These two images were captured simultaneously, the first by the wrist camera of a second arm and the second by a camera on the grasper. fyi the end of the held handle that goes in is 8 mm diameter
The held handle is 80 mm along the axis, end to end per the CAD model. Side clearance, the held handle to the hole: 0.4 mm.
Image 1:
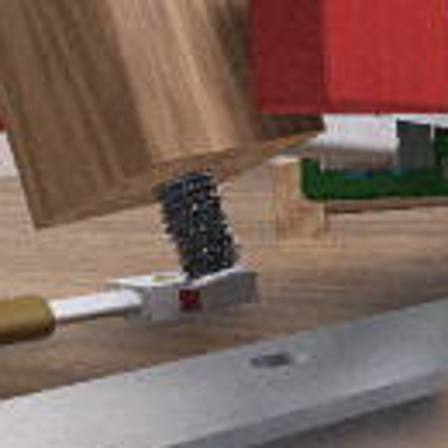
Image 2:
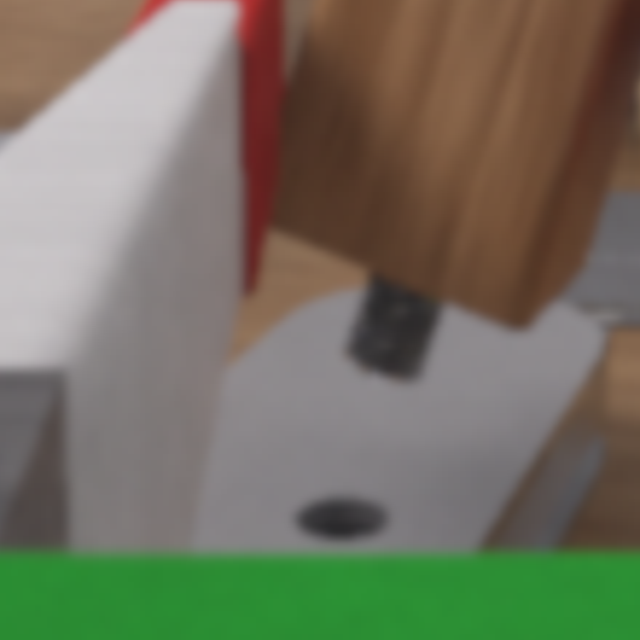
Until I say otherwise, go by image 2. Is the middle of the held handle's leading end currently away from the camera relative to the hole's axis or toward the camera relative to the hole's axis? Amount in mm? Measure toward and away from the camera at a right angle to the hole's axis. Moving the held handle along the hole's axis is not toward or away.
away, 7.0 mm
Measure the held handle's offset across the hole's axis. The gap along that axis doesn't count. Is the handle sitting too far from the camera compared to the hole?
Yes
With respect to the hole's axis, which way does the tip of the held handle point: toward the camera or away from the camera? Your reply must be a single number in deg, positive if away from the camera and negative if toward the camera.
1.7
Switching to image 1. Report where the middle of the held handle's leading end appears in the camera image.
(216, 278)
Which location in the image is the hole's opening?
(279, 359)
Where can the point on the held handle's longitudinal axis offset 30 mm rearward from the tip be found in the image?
(135, 44)
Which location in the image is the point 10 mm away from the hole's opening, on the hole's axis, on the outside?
(272, 280)
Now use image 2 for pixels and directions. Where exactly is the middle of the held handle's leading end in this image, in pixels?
(382, 366)
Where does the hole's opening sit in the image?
(342, 518)
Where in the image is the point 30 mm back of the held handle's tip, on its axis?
(478, 64)
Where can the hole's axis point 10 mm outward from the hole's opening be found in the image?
(342, 409)
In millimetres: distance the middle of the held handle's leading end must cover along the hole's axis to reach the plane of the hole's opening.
11.3 mm
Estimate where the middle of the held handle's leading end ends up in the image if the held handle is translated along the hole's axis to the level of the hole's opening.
(382, 485)
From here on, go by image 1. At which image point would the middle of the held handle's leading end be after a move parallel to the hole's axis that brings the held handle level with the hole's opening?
(225, 370)
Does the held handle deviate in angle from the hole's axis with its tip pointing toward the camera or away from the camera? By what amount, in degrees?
toward, 10.6°
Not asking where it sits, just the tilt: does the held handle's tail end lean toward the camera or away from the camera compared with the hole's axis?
away
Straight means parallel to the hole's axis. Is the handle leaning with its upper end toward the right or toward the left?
Its upper end is leaning toward the left.
